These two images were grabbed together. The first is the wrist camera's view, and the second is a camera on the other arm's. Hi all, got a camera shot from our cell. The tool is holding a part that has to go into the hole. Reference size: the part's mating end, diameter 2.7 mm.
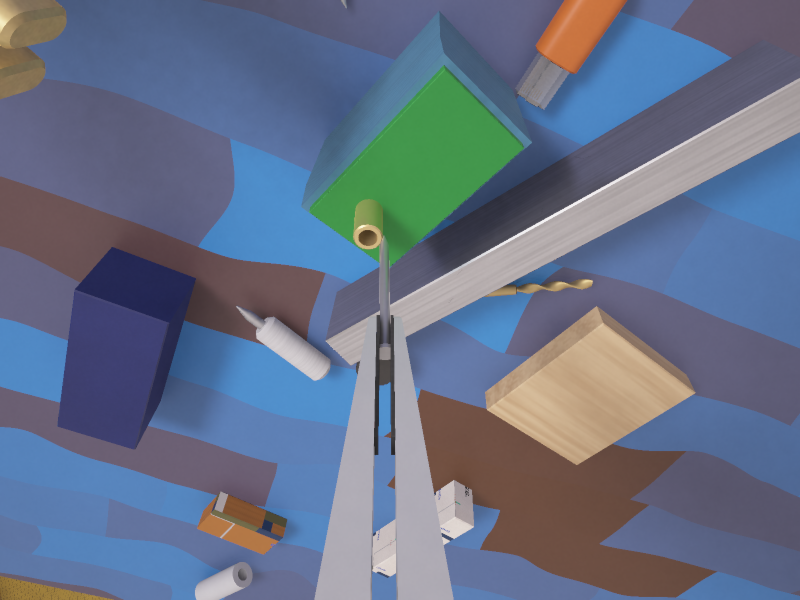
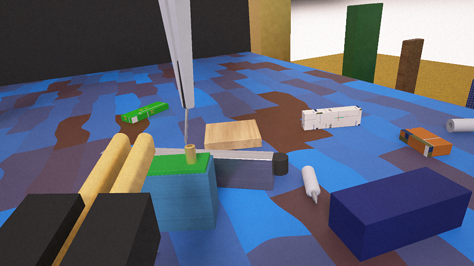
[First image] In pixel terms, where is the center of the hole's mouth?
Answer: (367, 238)

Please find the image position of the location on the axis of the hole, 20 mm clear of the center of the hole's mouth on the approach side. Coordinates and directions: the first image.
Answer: (366, 280)

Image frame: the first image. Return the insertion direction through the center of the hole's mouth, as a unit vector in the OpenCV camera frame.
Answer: [-0.02, -0.65, 0.76]

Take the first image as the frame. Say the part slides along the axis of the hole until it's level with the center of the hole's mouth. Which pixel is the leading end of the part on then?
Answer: (384, 235)

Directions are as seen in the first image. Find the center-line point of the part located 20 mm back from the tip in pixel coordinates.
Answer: (384, 289)

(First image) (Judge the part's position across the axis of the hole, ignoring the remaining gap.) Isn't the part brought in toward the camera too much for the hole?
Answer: Yes

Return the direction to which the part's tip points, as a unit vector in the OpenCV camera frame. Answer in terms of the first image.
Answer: [-0.02, -0.79, 0.61]

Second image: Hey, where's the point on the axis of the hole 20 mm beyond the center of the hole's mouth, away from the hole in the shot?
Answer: (186, 122)

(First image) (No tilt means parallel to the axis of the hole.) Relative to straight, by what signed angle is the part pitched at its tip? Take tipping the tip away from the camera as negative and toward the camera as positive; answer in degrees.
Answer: +12°

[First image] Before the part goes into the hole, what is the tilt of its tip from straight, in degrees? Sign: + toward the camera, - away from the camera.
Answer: +12°

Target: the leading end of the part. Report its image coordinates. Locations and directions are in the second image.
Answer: (185, 144)

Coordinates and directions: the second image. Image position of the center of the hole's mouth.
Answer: (189, 145)

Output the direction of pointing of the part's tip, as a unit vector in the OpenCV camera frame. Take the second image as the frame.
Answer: [-0.08, 0.98, 0.19]

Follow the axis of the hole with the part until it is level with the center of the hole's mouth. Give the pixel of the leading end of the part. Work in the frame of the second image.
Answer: (185, 144)

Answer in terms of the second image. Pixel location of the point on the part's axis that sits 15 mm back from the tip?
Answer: (186, 126)

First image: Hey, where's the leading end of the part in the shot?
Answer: (384, 235)

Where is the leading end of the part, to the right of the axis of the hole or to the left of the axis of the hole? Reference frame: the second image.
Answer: left

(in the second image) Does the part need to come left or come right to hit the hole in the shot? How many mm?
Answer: Right, 3 mm
